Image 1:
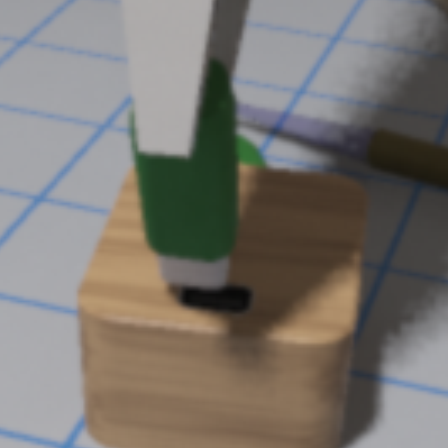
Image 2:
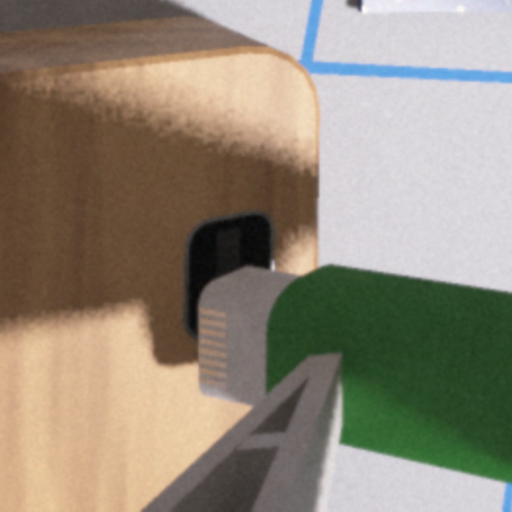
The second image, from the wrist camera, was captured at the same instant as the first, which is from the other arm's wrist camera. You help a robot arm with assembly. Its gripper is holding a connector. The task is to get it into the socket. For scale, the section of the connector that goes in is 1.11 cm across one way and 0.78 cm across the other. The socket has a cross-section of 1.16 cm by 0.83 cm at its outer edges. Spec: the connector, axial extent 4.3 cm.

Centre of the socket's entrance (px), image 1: (216, 297)
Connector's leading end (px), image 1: (194, 265)
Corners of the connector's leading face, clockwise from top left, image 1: (164, 240), (231, 248), (224, 290), (157, 282)
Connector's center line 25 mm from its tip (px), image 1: (187, 170)
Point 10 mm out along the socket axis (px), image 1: (218, 241)
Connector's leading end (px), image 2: (227, 329)
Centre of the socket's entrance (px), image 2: (230, 274)
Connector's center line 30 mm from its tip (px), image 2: (474, 377)
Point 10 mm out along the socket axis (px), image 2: (260, 303)
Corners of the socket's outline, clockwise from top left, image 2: (189, 225), (271, 210), (269, 321), (187, 341)
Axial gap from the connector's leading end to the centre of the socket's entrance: 4.4 mm
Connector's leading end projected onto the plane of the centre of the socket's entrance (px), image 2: (214, 315)
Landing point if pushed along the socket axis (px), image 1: (194, 289)
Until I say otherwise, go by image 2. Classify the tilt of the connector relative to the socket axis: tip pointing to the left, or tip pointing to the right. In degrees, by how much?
Left, 29°
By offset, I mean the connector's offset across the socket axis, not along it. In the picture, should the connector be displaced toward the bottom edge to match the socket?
No
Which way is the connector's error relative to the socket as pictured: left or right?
Left
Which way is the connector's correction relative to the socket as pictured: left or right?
Right
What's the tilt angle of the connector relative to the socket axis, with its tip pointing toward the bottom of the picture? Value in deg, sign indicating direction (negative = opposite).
1
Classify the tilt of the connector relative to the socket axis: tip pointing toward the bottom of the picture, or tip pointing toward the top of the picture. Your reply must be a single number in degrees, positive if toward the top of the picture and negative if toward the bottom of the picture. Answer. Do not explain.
-1
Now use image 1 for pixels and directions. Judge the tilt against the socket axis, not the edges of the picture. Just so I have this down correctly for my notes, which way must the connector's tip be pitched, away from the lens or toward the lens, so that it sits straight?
Toward
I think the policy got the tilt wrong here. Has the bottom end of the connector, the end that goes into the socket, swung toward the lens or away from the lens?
away
